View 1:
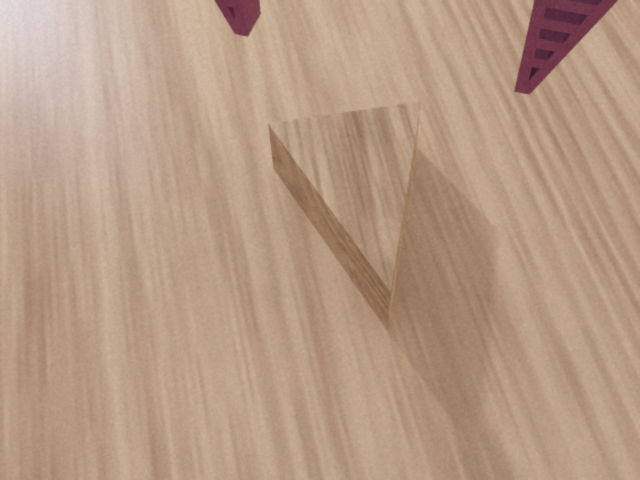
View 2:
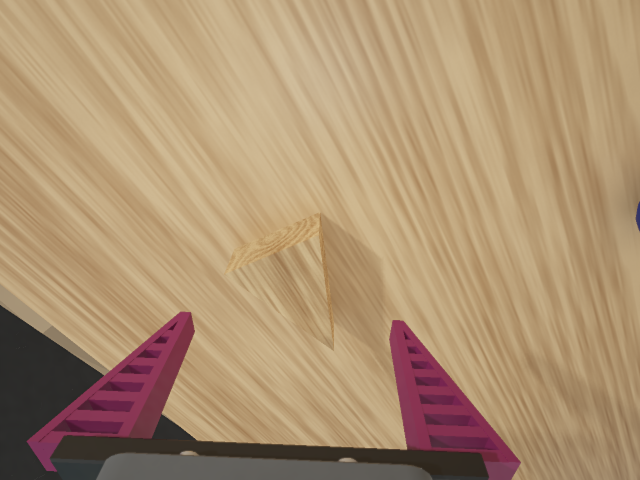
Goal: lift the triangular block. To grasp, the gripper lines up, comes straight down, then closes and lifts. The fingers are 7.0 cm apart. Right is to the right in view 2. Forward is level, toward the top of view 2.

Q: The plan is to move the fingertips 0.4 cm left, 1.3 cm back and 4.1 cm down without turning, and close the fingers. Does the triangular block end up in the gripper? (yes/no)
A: yes

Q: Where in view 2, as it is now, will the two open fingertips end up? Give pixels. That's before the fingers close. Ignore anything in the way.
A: [218, 280] and [368, 286]

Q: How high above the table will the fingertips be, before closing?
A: 1.3 cm
